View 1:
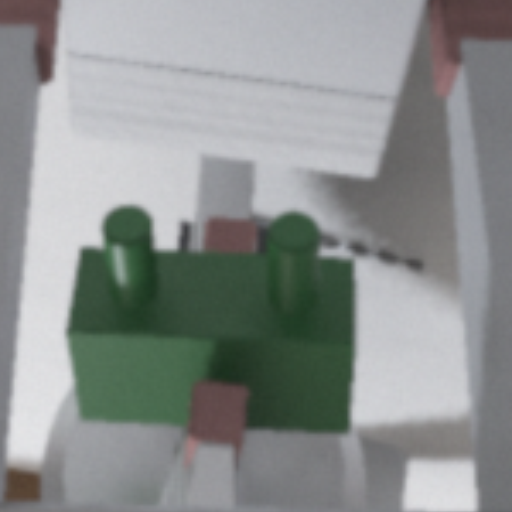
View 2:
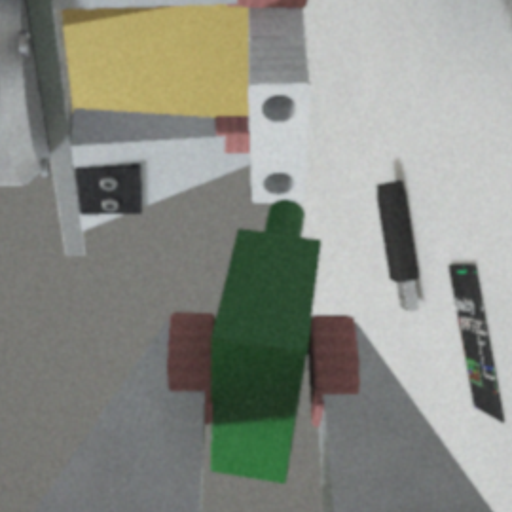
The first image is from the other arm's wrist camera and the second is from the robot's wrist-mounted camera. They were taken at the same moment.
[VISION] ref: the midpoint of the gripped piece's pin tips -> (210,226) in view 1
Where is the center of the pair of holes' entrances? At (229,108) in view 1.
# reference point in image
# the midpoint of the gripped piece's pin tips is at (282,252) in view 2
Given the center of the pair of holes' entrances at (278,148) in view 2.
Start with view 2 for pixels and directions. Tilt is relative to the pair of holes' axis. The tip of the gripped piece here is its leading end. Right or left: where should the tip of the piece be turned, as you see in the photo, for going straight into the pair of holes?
left
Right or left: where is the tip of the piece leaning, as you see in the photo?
right
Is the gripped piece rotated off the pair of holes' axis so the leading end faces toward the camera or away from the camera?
Away
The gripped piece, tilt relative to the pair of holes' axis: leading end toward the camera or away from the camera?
Away
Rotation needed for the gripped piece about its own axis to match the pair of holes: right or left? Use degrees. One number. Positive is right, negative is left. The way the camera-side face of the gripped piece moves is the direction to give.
-3
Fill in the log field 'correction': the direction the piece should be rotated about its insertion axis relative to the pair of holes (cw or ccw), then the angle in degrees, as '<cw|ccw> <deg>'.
ccw 3
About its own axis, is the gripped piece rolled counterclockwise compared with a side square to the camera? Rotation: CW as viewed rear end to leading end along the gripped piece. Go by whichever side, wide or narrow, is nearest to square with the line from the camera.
Yes
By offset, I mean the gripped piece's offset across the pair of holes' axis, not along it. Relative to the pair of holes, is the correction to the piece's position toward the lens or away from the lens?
Toward the lens
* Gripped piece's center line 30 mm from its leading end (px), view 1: (216,354)
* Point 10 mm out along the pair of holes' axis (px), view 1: (224,153)
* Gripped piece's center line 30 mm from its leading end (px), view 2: (260,378)
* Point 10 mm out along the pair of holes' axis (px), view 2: (280,180)
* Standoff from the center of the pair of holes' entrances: 28.8 mm
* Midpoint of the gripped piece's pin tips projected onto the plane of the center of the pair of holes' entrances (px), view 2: (278,151)
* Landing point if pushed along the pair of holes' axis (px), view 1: (222,107)
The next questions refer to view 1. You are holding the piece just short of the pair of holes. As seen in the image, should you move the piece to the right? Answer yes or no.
Yes
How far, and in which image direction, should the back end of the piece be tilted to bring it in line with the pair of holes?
5° to the left
